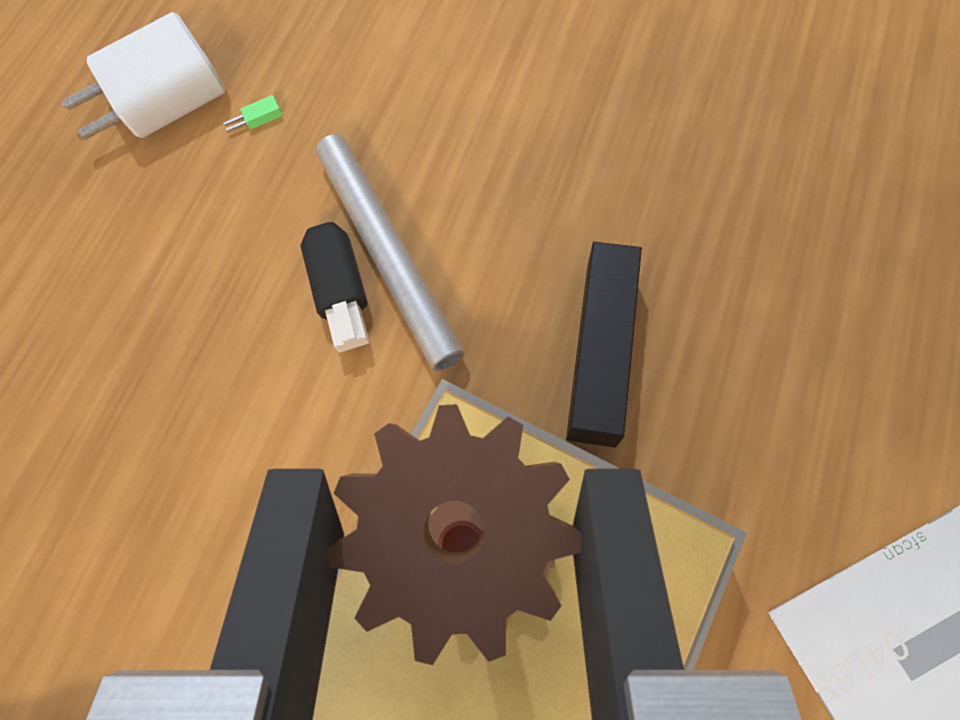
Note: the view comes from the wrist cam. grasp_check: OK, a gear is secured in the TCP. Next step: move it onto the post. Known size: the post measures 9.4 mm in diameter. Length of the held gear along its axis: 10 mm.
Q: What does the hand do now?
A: Swing the gear's tail end 4° to the left and 11° toward the top of the picture, pivoting on its leading end. Move the gear 3.4 mm toward the bottom of the picture. Then guide it straight on.
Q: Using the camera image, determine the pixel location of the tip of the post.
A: (461, 545)
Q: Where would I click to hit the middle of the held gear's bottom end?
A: (456, 523)
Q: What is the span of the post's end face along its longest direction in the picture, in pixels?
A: 40 px
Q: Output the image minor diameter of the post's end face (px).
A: 38 px
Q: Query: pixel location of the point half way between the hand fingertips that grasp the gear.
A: (456, 500)
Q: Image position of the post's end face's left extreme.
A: (442, 545)
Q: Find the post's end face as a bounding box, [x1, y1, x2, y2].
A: [442, 525, 480, 565]
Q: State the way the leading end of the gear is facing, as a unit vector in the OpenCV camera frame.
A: [0.00, 0.13, 0.99]
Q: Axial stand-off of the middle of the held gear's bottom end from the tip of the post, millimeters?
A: Hard to tell when looking along the axis: probably 3 to 16 mm. A look from the side would help.
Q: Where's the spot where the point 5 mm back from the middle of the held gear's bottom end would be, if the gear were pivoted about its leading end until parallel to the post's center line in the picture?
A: (453, 522)
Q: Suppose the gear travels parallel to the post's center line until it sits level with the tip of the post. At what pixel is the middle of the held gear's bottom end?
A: (461, 527)
